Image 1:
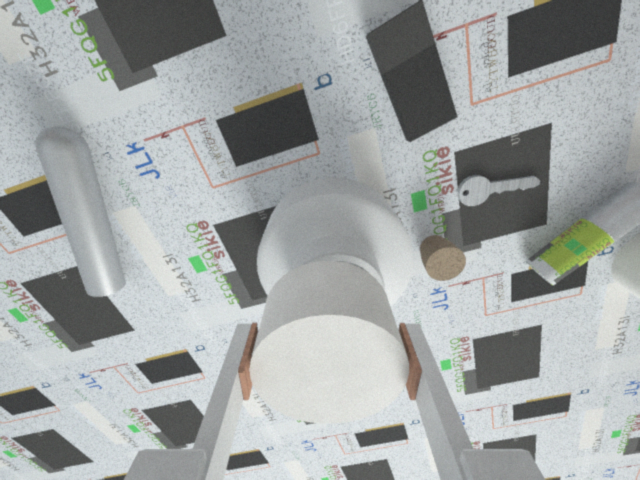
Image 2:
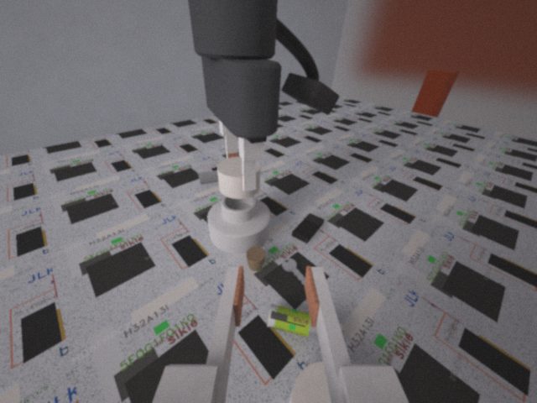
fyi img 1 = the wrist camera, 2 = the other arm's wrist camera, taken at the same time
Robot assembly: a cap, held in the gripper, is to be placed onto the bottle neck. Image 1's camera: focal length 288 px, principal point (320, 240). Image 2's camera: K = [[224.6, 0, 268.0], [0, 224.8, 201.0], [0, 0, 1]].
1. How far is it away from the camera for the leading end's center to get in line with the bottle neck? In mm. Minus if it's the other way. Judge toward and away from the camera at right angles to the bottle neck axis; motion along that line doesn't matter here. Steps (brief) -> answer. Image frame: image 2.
Image 2: leading end at (239, 187), bottle neck at (238, 200)
Image 1: leading end at (327, 313), bottle neck at (337, 294)
Let g be the gap along the axis, d the offset away from image 2's camera, and s the offset to the right in image 2
s ≈ 1.9 mm
In image 2 it looks 18.3 mm out along the axis: 0.8 g + 0.6 d = 18.3
In image 1 it looks -5.1 mm across the axis (right is positive): -0.92 d + 0.4 s = -5.1
Solving: g = 18.1 mm, d = 6.4 mm
Answer: -6.4

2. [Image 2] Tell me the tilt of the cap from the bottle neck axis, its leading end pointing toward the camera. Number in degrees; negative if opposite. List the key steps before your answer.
If it were straight, the cap would be seen about 57° from end-on
It's seen about 57° from end-on
Its tail end leans 57 - 57 = 0°
Answer: 0
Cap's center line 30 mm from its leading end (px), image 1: (329, 373)
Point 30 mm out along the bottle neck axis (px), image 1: (341, 340)
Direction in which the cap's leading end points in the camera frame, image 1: [0.00, -0.45, 0.89]
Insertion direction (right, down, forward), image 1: [0.00, -0.45, 0.89]
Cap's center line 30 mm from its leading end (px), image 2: (239, 167)
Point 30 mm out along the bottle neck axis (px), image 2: (238, 182)
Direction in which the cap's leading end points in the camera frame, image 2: [-0.04, 0.80, 0.60]
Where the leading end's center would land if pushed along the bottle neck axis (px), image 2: (240, 198)
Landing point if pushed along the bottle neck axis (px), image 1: (326, 288)

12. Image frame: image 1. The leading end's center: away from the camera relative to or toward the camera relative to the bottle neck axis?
Toward

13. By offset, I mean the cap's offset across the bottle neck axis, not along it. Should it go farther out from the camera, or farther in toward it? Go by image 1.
Farther out from the camera, 4.2 mm.
